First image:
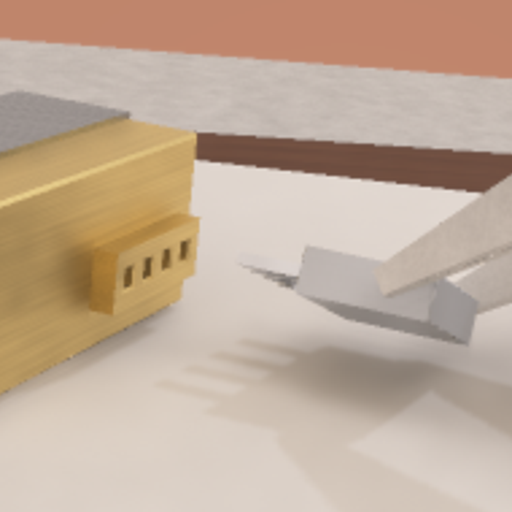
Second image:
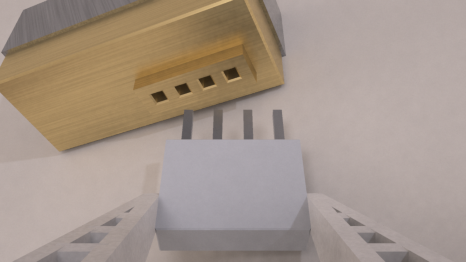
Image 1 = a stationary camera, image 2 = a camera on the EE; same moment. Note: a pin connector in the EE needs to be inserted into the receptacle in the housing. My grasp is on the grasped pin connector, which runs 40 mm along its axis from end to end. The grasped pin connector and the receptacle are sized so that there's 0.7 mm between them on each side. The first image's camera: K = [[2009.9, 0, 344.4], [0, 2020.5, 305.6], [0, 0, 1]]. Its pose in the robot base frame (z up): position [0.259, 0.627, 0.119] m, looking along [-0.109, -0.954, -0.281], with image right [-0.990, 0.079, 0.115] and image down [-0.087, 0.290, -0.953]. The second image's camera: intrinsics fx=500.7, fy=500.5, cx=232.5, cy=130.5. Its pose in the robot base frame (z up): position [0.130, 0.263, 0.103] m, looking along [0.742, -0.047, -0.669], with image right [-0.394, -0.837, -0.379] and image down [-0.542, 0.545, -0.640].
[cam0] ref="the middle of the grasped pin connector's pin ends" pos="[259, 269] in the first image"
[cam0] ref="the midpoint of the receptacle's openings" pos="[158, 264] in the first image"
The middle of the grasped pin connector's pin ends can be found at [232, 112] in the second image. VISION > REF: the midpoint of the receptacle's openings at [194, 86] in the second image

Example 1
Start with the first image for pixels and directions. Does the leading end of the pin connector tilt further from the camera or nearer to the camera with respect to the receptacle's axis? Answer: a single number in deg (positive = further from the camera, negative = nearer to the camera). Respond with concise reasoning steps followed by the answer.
Leading end at [259, 269]
30 mm back along its center line: [405, 300]
If it were straight, that would be at [405, 300]
The difference has a component of 0.0 px further from the camera
At about 1.49 px/mm, that's 0.0 / 1.49 = 0.0 mm
Its back end leans asin(0.0 / 30) = 0° that way
Answer: 0
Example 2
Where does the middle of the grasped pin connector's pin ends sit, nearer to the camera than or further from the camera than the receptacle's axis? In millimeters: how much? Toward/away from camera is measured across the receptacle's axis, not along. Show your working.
The first image: leading end at [259, 269], receptacle at [158, 264]
The second image: leading end at [232, 112], receptacle at [194, 86]
Let g be the gap along the axis, d the offset away from the first image's camera, and s the offset downward in the first image
s ≈ -3.3 mm
In the first image it looks 19.2 mm out along the axis: 0.92 g + 0.4 d = 19.2
In the second image it looks 10.9 mm across the axis (right is positive): 0.98 d + 0.21 s = 10.9
Solving: g = 15.7 mm, d = 11.8 mm
Answer: Further, 11.8 mm
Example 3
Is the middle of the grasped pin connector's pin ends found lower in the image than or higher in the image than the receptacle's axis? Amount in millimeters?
Higher, 3.3 mm
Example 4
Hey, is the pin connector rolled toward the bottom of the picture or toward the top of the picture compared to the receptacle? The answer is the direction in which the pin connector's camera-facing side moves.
Up
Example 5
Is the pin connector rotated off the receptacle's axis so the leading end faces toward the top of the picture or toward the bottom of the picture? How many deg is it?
0°
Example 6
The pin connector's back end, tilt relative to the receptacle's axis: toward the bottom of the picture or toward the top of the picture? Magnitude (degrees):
0°
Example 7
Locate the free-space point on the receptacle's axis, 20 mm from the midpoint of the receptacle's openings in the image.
[254, 285]
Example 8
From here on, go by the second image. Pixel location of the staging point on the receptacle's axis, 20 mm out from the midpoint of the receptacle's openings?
[190, 135]
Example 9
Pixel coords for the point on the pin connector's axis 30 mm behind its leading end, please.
[232, 203]
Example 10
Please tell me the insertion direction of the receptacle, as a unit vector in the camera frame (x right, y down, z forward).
[0.00, -0.72, 0.69]
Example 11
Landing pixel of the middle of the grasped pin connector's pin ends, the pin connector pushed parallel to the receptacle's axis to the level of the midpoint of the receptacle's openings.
[232, 75]
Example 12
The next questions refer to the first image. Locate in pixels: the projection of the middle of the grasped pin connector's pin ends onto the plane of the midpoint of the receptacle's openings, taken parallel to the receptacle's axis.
[185, 253]
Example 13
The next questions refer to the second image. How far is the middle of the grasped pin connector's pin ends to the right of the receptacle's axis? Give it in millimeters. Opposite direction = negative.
11.2
